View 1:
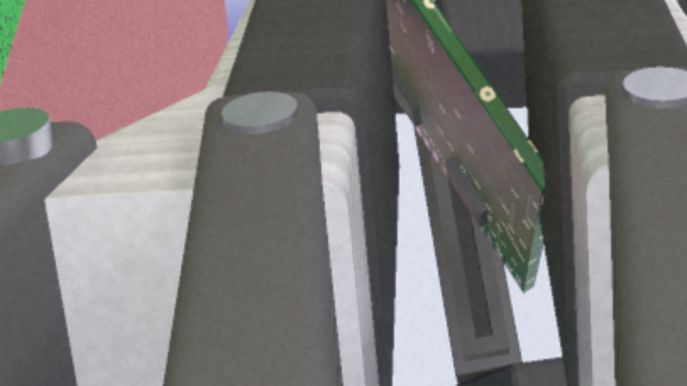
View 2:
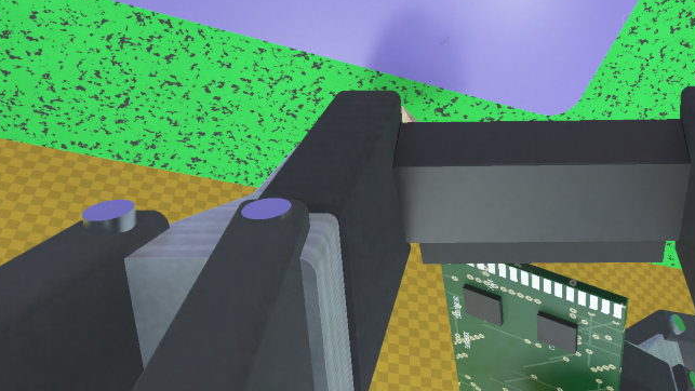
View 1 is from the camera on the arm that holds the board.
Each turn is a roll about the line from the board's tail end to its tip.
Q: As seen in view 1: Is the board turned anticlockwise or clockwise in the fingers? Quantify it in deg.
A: Anticlockwise, 30 degrees

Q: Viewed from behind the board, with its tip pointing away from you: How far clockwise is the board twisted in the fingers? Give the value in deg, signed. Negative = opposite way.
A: -30

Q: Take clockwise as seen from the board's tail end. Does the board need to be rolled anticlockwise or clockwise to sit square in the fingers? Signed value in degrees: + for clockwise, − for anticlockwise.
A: 30

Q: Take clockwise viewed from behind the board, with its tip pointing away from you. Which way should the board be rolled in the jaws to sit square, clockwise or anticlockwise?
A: Clockwise
